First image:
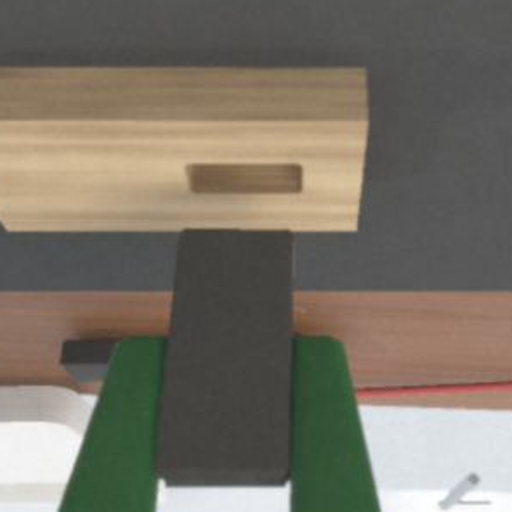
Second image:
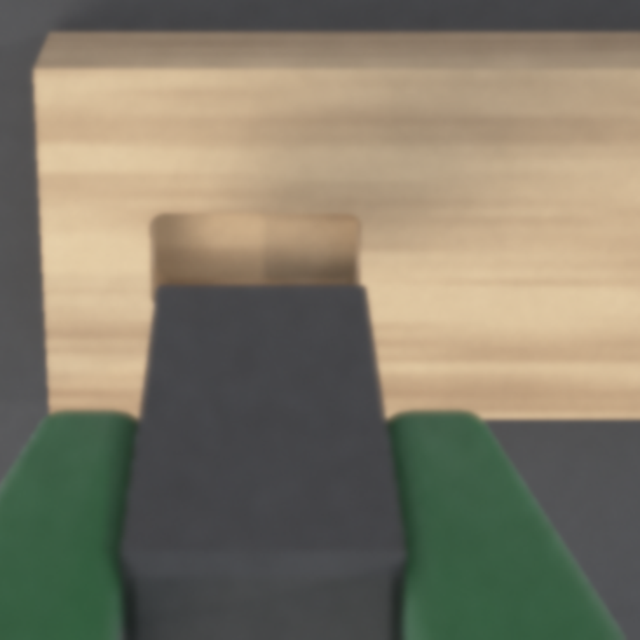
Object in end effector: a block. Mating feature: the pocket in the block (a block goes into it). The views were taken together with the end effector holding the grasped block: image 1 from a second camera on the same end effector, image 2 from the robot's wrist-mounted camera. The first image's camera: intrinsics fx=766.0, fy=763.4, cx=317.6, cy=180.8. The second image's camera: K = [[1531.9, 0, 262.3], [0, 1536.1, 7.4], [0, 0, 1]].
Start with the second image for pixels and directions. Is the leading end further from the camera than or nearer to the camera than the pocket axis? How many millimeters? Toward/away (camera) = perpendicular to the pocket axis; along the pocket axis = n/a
0.1 mm further

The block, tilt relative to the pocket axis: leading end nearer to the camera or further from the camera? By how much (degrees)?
0 degrees
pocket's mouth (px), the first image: (244, 179)
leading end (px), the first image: (238, 237)
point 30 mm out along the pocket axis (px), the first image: (234, 375)
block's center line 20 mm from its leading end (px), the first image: (229, 374)
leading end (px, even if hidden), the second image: (261, 321)
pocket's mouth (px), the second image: (255, 262)
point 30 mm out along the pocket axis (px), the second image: (253, 474)
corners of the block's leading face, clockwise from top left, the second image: (163, 285), (359, 285), (357, 357), (164, 357)
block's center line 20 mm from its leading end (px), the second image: (262, 475)
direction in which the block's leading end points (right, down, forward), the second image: [0.00, -0.29, 0.96]
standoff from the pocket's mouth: 9.9 mm
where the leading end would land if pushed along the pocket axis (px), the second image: (261, 262)
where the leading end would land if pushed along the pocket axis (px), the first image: (241, 178)
